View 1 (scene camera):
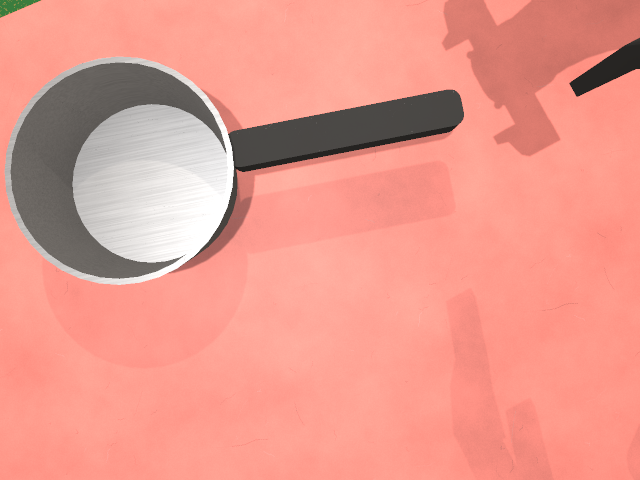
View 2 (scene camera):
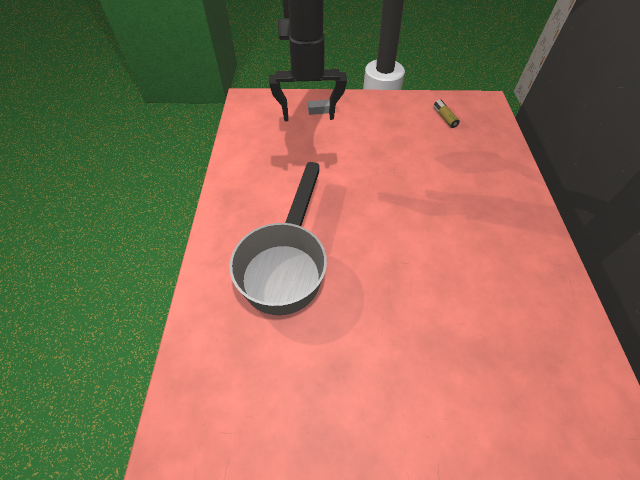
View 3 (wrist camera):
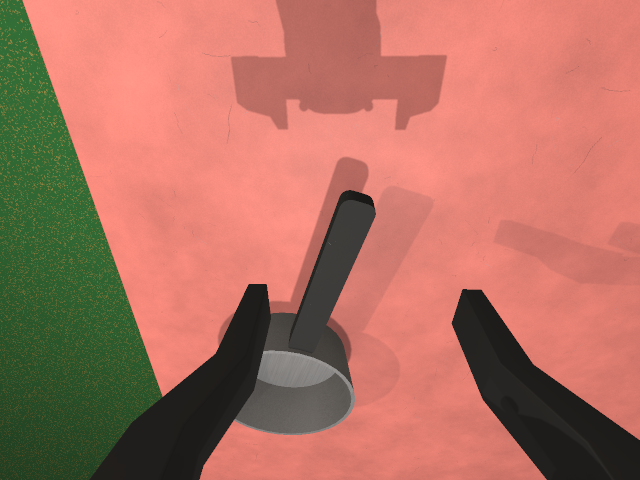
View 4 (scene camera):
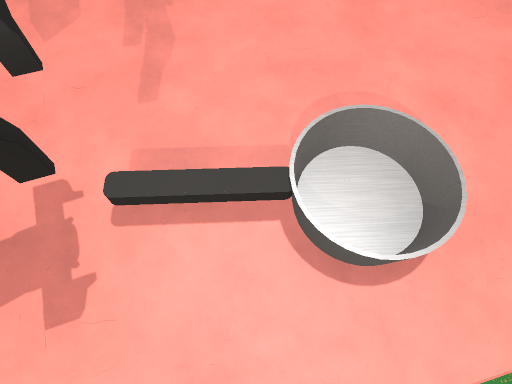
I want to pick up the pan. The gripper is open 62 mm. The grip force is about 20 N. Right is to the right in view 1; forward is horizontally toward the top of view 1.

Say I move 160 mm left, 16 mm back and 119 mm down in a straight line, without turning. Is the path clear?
No.
